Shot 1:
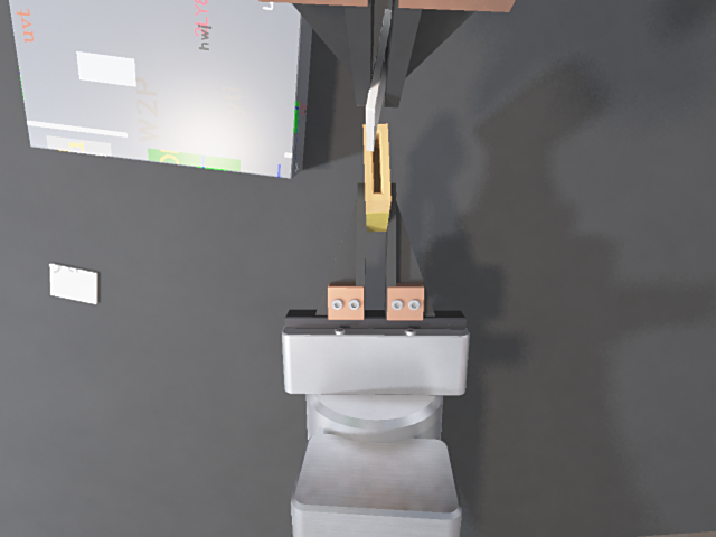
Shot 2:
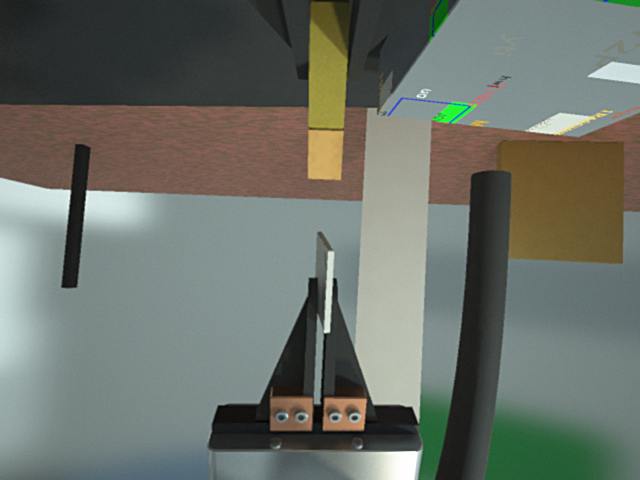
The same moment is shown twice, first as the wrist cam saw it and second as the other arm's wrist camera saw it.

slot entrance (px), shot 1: (376, 161)
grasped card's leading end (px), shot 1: (376, 113)
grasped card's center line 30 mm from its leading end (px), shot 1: (379, 63)
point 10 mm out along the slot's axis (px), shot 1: (377, 149)
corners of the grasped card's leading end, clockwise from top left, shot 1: (380, 75), (387, 76), (372, 151), (366, 150)
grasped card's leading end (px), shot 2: (324, 240)
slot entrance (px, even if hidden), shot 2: (326, 165)
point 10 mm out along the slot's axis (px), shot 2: (325, 193)
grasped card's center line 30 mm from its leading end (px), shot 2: (321, 312)
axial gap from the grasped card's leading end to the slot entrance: 29.1 mm
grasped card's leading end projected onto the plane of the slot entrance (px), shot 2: (327, 163)
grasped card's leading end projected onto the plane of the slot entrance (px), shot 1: (375, 155)
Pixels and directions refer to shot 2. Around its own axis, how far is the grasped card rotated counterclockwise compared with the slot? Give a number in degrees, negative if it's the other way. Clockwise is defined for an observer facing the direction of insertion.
-13
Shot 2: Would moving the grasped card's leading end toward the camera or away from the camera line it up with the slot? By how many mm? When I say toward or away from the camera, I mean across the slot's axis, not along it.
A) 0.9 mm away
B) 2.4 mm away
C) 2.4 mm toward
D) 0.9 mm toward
C
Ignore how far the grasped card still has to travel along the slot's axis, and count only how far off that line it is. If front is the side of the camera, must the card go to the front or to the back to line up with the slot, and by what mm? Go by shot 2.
To the front, 2.4 mm.
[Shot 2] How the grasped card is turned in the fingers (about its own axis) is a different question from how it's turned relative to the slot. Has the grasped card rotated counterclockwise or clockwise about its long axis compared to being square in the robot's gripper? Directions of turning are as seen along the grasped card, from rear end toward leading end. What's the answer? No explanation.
clockwise
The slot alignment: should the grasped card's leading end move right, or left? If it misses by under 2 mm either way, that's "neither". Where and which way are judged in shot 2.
neither
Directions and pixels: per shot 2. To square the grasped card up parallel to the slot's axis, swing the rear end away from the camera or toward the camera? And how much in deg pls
away, 10°
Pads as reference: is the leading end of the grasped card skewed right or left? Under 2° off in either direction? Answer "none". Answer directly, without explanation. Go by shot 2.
none
